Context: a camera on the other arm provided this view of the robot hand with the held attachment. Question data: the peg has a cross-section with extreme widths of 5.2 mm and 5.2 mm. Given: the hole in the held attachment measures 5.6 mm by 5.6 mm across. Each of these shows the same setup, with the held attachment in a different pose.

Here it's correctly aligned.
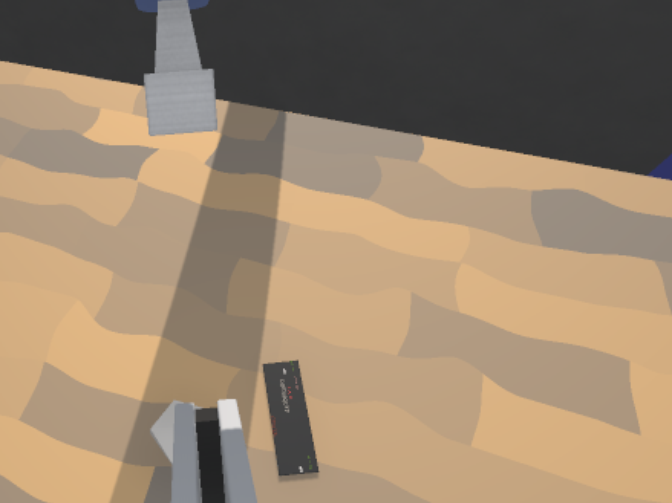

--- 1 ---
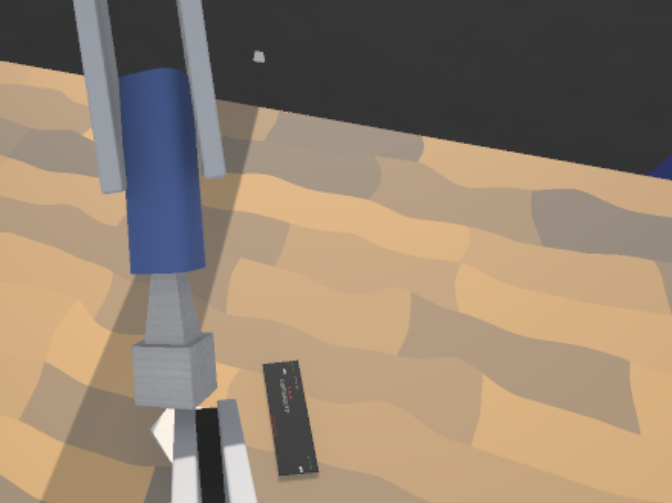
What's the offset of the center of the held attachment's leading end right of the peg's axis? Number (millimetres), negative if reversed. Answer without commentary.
-6.1
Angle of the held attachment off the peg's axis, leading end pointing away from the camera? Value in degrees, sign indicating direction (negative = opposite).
-10
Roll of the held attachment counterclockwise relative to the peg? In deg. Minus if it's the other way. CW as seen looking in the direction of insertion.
-25
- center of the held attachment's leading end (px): [177, 396]

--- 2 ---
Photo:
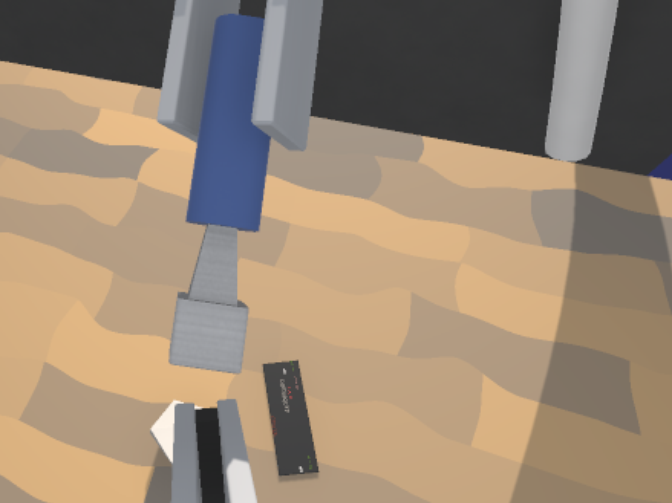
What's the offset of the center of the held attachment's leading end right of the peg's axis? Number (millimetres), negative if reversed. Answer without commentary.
0.2
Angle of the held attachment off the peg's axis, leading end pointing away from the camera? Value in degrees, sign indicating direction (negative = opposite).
-13
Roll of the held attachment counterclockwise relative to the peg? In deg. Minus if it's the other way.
0
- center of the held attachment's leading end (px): [203, 361]

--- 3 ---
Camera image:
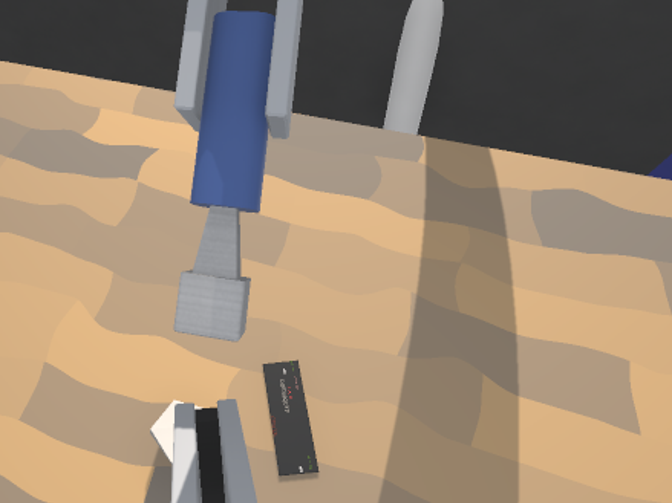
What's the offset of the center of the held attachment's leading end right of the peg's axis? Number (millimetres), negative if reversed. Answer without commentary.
2.4
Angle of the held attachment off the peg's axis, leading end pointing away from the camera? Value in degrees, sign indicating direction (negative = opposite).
-12
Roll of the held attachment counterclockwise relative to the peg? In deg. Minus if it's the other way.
-13
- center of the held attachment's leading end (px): [210, 331]

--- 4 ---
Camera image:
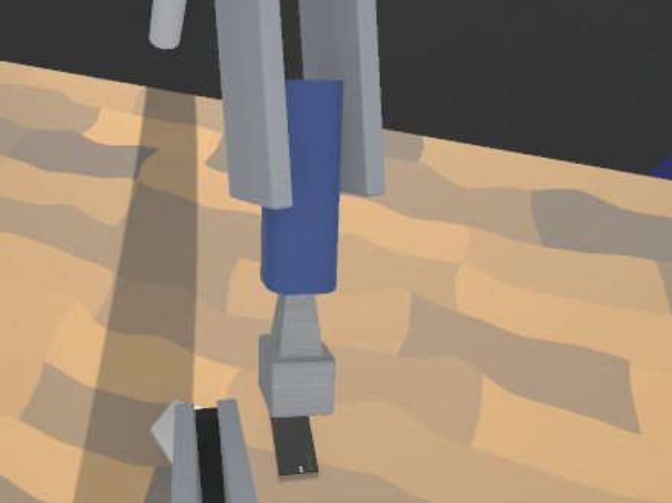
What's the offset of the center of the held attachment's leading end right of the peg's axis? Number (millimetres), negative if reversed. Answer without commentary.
20.1
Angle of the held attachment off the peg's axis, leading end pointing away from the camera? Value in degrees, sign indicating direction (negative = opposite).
2
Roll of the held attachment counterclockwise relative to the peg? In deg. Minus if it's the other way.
4
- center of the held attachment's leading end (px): [294, 398]

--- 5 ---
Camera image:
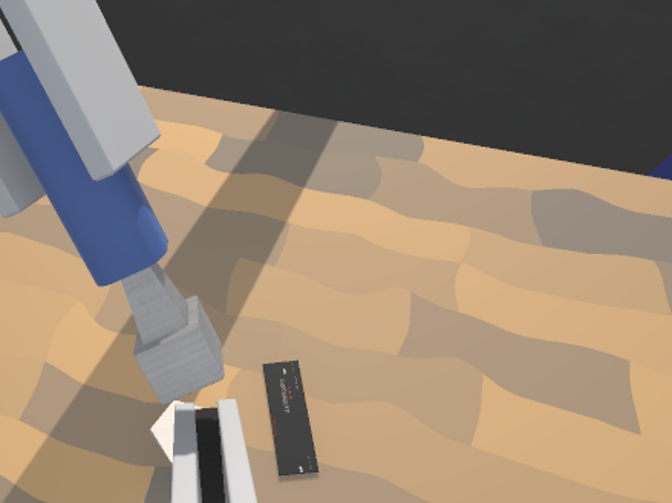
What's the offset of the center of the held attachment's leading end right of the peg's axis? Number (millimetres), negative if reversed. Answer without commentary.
-2.2
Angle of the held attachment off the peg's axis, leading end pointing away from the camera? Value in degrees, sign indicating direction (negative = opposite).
7
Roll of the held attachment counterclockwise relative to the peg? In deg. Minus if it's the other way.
-2
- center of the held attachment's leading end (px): [192, 371]

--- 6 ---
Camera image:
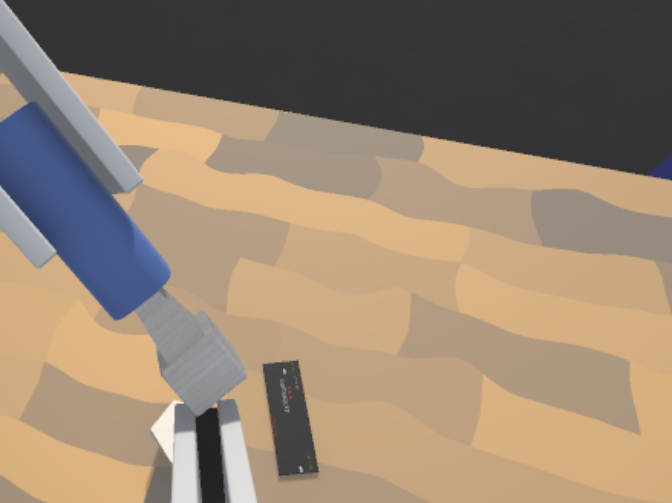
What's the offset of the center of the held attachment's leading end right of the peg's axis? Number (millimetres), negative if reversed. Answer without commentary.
2.8
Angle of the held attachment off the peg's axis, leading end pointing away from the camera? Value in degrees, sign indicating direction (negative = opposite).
9
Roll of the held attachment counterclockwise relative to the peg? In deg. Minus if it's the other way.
7
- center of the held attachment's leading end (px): [216, 380]

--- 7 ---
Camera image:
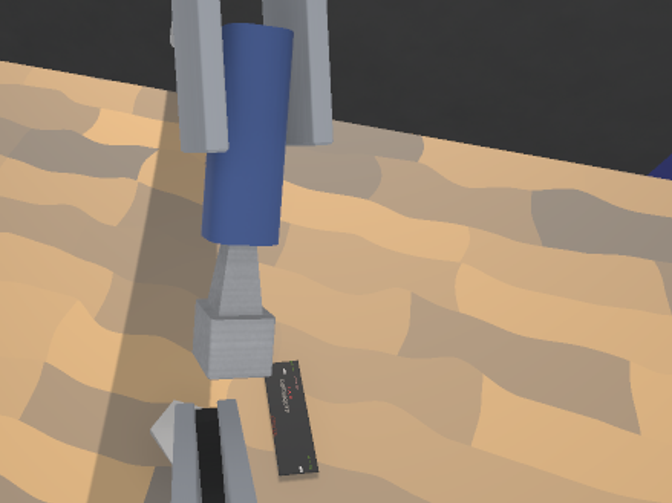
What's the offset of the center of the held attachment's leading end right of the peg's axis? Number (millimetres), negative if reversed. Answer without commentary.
6.1
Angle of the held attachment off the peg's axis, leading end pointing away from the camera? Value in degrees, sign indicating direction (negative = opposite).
-2
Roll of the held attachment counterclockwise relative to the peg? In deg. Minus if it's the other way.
13
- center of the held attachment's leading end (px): [230, 364]
